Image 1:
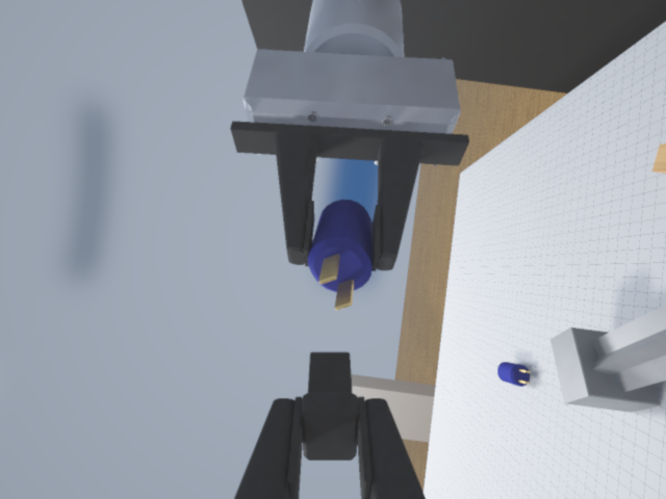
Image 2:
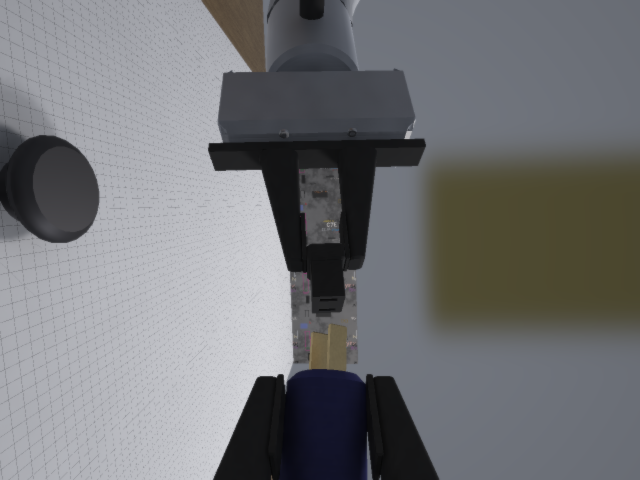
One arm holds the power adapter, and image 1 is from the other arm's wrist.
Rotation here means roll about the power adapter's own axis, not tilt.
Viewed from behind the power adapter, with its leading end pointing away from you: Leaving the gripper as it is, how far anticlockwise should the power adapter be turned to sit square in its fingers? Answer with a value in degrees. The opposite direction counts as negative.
29
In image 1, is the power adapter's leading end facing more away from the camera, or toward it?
toward
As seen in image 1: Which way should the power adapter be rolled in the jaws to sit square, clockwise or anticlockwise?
clockwise
